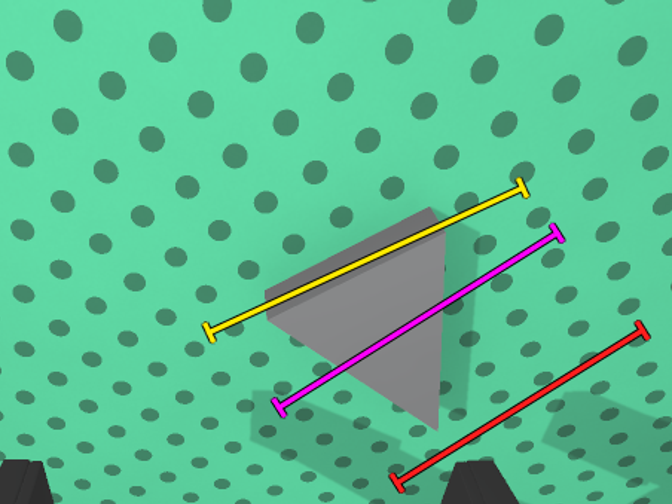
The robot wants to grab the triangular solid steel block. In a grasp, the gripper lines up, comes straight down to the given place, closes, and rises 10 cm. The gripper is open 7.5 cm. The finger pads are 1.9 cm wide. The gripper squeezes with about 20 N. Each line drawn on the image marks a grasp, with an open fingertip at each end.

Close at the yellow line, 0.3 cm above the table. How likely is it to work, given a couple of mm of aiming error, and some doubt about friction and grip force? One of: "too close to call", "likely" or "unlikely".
likely
